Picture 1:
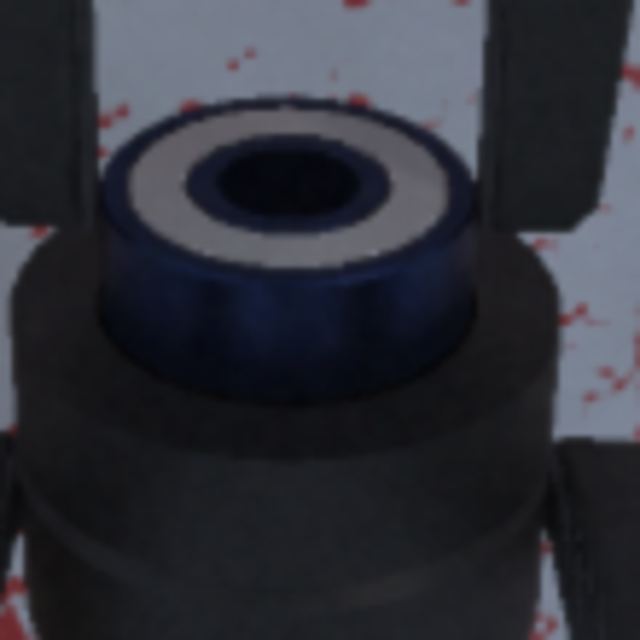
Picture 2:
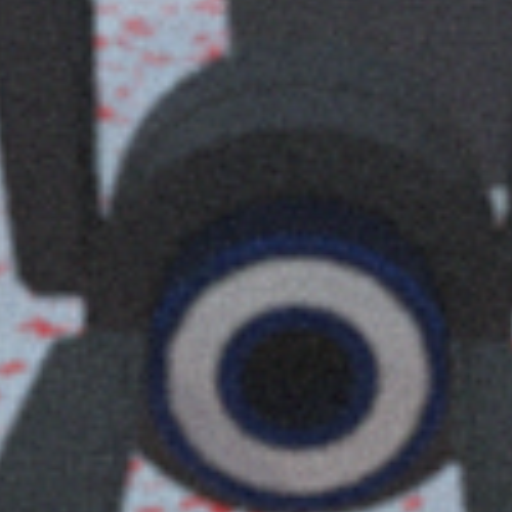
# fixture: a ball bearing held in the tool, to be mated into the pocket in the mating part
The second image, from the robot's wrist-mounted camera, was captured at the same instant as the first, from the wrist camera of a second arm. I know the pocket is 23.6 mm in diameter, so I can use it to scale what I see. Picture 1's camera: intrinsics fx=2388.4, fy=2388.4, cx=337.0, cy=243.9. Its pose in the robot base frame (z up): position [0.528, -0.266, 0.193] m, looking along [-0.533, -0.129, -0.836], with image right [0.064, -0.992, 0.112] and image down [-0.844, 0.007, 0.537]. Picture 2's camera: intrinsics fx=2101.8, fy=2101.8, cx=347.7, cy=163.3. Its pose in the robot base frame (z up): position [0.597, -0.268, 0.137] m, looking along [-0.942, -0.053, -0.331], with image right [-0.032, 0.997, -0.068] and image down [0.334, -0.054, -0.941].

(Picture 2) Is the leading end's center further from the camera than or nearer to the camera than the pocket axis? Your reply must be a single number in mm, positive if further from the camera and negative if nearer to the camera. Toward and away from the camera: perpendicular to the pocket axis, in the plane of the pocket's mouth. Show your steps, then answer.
Picture 2: leading end at (299, 333), pocket at (299, 331)
Picture 1: leading end at (286, 294), pocket at (286, 298)
Let g be the gap along the axis, d the offset away from picture 2's camera, and s the offset to the right in picture 2
s ≈ 0.0 mm
In picture 2 it looks 0.2 mm out along the axis: 0.43 g + 0.9 d = 0.2
In picture 1 it looks 0.2 mm out along the axis: 0.85 g + 0.53 d = 0.2
Solving: g = 0.1 mm, d = 0.2 mm
Answer: 0.2
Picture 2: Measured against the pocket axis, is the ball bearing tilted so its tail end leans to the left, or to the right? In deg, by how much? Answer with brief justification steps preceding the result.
Leading end at (299, 333)
10 mm back along its center line: (297, 392)
If it were straight, that would be at (297, 392)
The difference has a component of 0.2 px to the left
At about 13.55 px/mm, that's 0.2 / 13.55 = 0.0 mm
Its tail end leans asin(0.0 / 10) = 0° that way
Answer: 0°
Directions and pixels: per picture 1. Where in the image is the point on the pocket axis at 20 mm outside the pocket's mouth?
(290, 4)
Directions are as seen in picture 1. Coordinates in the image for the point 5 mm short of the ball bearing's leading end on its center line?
(287, 224)
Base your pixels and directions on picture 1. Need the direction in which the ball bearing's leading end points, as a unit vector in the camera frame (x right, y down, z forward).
[-0.02, 0.86, 0.52]
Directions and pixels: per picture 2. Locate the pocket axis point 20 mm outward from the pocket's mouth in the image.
(295, 455)
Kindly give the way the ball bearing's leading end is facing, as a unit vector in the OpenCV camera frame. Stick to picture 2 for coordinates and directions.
[-0.01, -0.35, 0.94]
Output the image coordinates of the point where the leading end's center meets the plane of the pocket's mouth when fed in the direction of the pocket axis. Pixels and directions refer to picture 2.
(299, 332)
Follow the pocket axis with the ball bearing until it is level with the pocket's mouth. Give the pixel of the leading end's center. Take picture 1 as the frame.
(286, 296)
